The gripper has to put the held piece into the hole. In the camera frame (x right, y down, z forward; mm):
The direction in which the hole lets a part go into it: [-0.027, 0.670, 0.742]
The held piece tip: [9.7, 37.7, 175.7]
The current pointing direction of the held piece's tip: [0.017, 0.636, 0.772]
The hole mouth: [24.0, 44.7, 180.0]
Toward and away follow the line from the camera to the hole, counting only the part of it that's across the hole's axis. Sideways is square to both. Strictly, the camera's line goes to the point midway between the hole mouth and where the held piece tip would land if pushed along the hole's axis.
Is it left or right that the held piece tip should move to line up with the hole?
right
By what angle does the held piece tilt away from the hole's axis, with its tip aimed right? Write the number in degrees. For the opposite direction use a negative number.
2
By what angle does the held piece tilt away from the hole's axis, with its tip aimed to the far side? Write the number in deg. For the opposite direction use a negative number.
3
